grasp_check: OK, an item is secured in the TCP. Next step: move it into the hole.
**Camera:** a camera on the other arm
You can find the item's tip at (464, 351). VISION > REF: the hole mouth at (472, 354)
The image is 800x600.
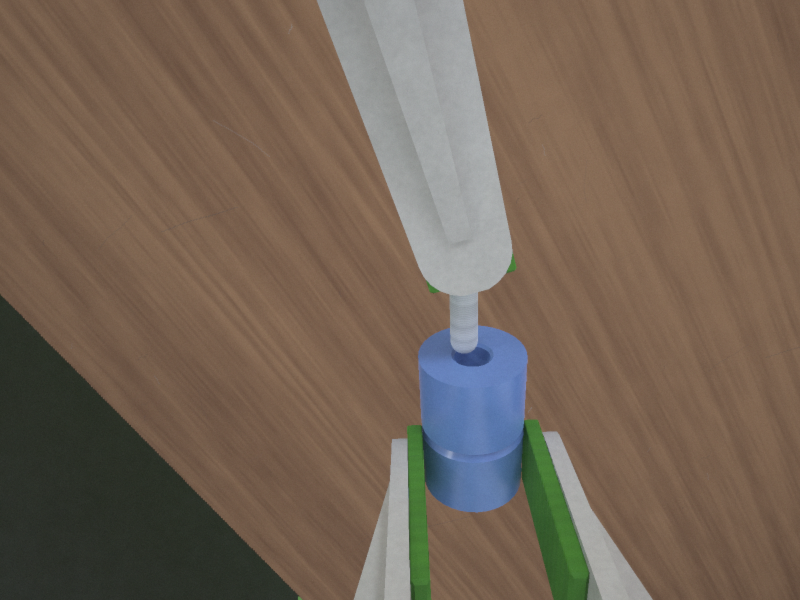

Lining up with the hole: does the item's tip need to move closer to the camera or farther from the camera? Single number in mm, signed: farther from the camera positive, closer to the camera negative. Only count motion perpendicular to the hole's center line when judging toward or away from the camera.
-0.3
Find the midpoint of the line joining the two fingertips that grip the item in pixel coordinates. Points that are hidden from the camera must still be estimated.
(470, 268)
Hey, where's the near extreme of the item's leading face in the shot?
(464, 354)
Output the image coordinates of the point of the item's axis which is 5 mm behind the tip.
(463, 323)
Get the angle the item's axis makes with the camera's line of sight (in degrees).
55°
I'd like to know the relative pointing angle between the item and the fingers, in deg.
14°
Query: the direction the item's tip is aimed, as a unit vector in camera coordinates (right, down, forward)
[0.06, 0.87, 0.50]
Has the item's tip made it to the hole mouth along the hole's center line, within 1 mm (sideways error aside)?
Yes
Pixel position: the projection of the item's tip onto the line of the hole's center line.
(472, 352)
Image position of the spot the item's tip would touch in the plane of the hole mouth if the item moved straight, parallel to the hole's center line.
(464, 353)
